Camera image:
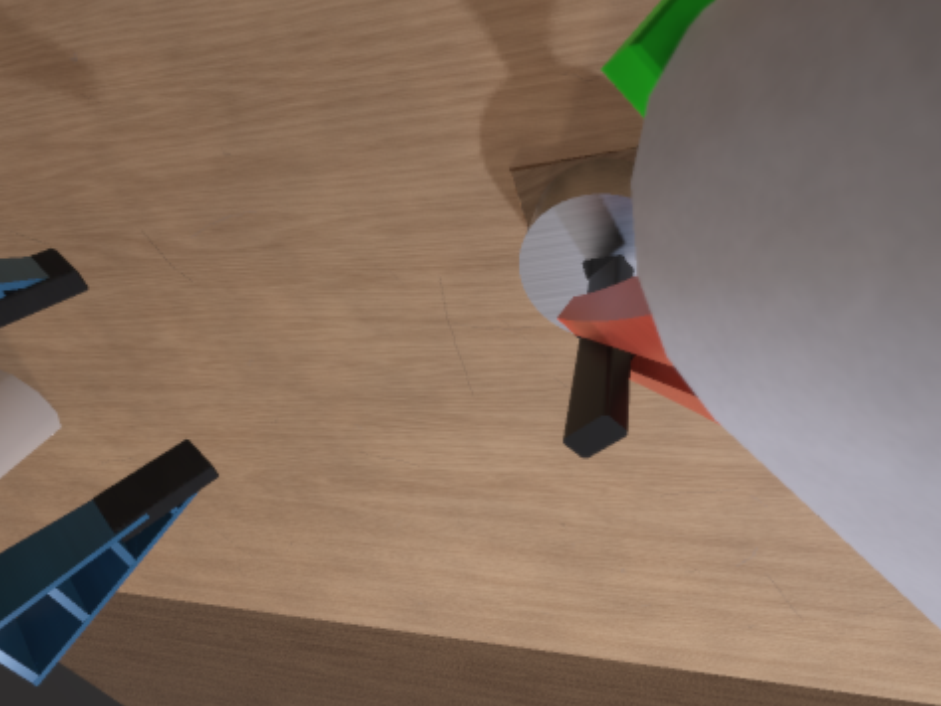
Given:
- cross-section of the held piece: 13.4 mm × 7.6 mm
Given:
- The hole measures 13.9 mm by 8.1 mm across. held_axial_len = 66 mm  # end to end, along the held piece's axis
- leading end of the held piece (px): [611, 274]
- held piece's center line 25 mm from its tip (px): [606, 322]
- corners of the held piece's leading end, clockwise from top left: [587, 279], [619, 254], [636, 270], [604, 294]
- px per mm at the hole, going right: 3.1
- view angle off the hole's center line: 32°
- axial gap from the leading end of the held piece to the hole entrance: 6 mm

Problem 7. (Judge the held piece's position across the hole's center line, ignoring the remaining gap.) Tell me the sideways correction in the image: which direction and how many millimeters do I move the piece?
Left, 2 mm

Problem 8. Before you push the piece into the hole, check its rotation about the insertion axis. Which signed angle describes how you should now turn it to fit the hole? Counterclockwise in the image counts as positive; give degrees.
-32°

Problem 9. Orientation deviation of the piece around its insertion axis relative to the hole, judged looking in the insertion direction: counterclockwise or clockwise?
counterclockwise

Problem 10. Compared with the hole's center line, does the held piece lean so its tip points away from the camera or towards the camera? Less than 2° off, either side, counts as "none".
none

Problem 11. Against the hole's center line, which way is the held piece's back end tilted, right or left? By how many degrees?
0°

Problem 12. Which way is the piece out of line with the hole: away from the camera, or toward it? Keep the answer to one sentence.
It is out of line toward the camera.

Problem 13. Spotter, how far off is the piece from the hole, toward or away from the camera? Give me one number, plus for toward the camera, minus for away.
+2 mm
